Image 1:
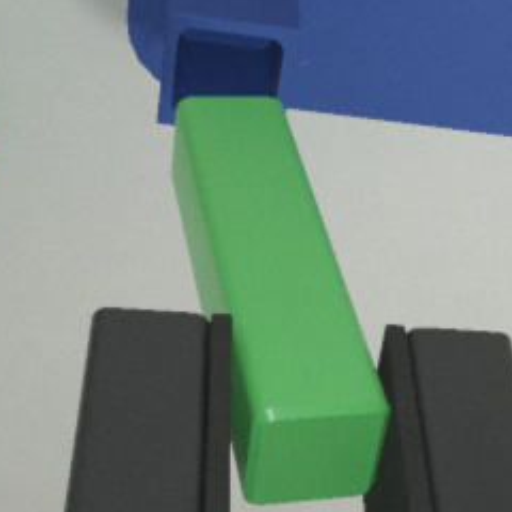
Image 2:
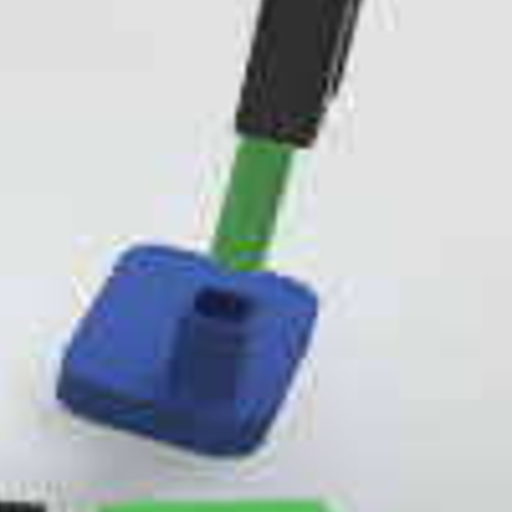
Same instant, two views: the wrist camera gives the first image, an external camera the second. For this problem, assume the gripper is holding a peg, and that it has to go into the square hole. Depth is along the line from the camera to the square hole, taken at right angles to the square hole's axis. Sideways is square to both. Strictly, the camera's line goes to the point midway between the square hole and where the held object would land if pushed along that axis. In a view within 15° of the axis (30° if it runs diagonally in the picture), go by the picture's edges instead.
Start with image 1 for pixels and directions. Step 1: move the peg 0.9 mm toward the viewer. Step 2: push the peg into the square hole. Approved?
Not yet. Tilt the peg's back end 10 deg to the left, pivoting on its tip. Then make that move, and slide it straight in.
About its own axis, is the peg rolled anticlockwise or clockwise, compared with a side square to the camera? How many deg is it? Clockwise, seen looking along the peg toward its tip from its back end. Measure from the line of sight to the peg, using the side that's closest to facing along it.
18 deg clockwise
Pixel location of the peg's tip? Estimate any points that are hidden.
(226, 138)
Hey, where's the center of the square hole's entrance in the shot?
(226, 79)
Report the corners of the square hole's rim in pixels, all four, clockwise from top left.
(179, 25), (285, 40), (271, 128), (169, 116)
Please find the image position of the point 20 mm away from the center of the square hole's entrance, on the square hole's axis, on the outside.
(223, 169)
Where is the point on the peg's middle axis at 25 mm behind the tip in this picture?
(265, 275)
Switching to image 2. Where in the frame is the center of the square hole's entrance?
(222, 305)
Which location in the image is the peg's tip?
(236, 262)
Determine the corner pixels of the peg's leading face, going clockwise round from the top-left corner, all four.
(217, 249), (263, 261), (256, 276), (209, 264)
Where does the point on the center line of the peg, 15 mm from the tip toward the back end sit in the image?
(252, 203)
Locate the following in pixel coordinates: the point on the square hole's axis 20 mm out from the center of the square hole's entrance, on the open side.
(239, 234)
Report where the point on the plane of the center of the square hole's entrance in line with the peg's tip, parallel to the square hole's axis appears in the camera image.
(226, 306)
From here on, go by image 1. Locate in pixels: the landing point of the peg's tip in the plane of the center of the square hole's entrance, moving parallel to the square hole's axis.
(228, 85)
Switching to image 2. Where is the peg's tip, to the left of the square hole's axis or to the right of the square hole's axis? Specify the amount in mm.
0.9 mm right
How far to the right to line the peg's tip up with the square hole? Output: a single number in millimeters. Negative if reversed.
-0.9
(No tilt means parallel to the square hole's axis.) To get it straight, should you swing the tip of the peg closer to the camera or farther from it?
farther
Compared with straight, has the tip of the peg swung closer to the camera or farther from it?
closer
